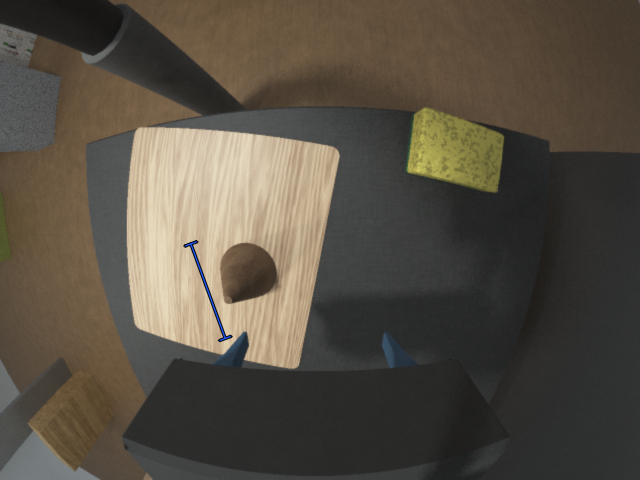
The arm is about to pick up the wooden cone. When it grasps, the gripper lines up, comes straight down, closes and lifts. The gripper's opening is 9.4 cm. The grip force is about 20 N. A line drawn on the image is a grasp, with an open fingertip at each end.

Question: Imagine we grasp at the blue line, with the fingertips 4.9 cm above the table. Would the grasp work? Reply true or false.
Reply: false
